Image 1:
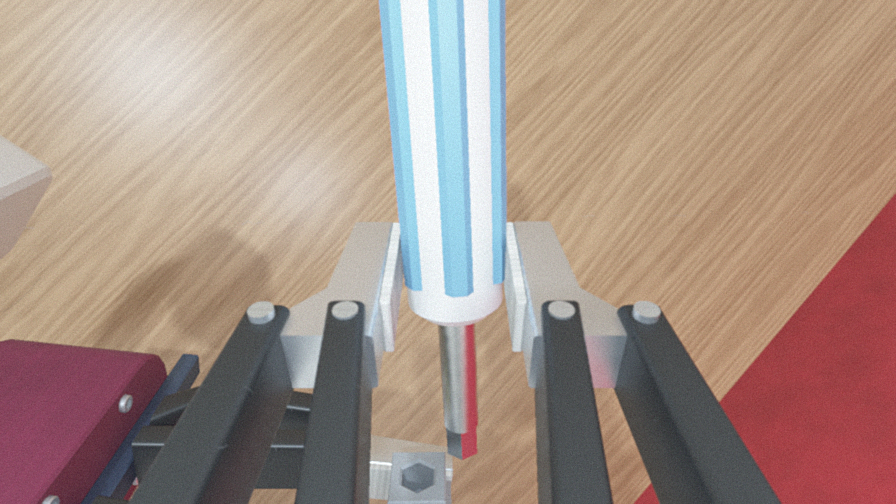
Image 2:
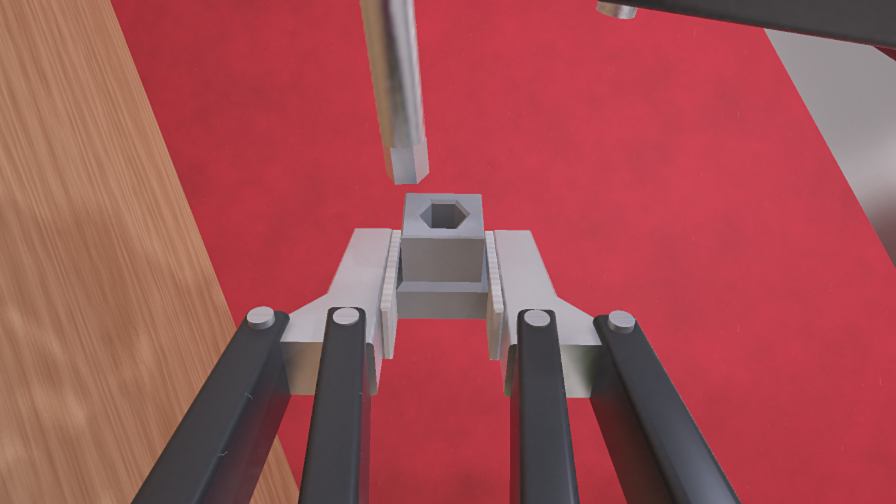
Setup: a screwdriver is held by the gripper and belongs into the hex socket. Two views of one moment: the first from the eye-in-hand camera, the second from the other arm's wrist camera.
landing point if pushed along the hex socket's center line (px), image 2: (408, 179)
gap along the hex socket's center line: 1 mm
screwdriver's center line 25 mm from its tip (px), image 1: (459, 376)
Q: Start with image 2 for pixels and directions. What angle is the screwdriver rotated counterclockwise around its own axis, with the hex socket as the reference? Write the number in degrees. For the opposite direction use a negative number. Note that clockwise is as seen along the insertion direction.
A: -2
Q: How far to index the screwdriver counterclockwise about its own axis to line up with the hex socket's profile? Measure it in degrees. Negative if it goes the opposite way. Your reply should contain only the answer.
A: 2
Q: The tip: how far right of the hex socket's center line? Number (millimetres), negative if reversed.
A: -7
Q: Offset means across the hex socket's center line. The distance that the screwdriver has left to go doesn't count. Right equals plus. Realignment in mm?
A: 7 mm
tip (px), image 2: (408, 175)
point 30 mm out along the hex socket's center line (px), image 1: (413, 390)
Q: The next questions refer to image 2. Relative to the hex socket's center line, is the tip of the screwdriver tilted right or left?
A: right
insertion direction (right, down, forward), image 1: [0.01, 0.89, 0.46]
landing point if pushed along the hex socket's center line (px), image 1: (462, 451)
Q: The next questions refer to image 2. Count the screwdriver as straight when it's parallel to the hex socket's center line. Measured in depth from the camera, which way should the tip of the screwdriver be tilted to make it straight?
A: Toward the camera
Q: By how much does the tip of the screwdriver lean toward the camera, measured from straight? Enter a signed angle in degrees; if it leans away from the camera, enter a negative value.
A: -2°
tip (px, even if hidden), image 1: (462, 448)
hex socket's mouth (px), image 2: (443, 213)
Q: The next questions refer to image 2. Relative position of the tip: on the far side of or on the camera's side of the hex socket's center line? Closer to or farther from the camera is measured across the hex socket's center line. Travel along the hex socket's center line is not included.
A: far side
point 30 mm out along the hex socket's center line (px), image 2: (444, 73)
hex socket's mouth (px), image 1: (417, 475)
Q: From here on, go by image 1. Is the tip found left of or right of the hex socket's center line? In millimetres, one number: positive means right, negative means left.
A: 13
